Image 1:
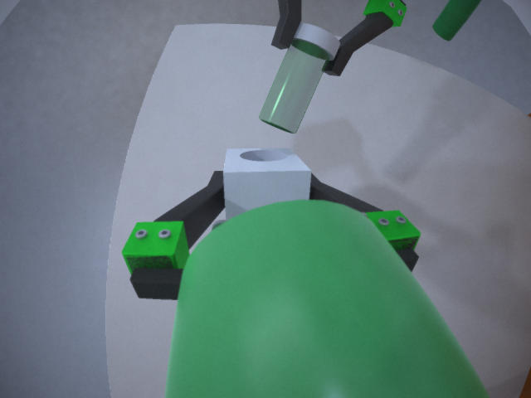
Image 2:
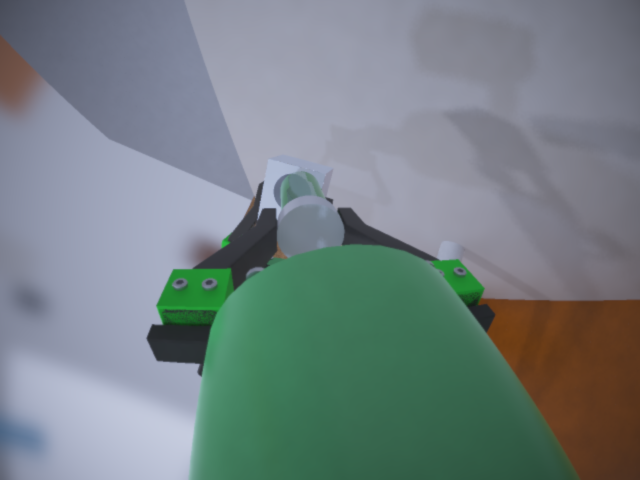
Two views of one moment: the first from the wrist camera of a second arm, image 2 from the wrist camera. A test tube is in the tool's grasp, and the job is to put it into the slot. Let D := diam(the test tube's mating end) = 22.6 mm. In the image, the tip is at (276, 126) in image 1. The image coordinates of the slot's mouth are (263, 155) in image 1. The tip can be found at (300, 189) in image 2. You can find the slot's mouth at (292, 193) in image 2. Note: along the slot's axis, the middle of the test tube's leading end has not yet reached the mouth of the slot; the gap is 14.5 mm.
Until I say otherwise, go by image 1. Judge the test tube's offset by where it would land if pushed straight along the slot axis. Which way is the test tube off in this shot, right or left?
It's off to the right.
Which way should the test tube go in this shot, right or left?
It should go left.
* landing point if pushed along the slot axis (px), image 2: (306, 185)
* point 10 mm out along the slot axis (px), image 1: (263, 136)
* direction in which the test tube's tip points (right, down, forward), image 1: [-0.38, 0.86, 0.35]
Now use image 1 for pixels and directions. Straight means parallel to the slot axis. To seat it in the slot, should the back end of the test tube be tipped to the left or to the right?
left
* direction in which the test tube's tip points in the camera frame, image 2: [-0.13, -0.45, 0.88]
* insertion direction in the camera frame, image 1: [-0.01, 0.92, 0.39]
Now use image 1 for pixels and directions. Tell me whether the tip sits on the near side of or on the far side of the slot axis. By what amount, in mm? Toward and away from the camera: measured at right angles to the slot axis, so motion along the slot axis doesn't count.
far side, 8.9 mm
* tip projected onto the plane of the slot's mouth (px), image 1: (276, 151)
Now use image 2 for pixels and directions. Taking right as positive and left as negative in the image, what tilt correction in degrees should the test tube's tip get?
21°
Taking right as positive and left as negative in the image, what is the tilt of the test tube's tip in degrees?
-21°
